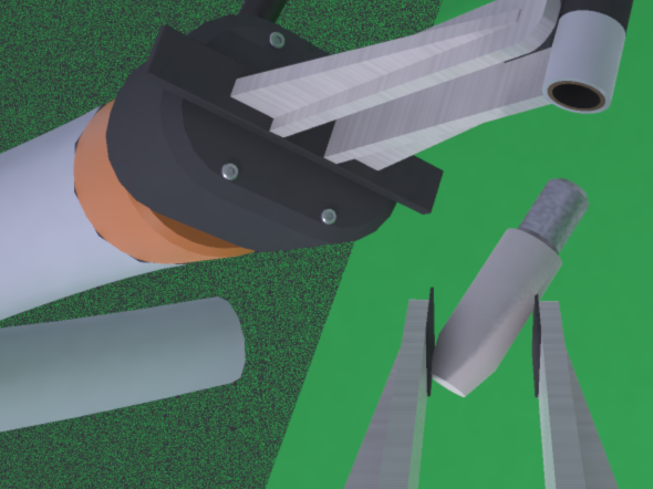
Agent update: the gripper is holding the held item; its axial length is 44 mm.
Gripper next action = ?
Tilt the held item's rear end 18.5° right, pivoting on its tip. Shift the held item 3 mm left. Then guide it straight in.
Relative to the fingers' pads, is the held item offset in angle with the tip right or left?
right
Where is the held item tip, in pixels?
[571, 188]
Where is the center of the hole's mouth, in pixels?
[576, 96]
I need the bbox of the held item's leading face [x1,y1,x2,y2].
[557, 178, 586, 198]
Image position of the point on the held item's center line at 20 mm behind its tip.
[517, 273]
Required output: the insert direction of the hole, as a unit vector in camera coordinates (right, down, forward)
[0.23, -0.93, 0.28]
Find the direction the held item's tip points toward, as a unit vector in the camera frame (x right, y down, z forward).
[0.52, -0.82, 0.24]
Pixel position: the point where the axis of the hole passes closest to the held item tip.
[555, 185]
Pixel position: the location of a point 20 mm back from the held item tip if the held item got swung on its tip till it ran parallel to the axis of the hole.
[549, 286]
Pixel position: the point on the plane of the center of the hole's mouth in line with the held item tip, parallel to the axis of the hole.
[592, 99]
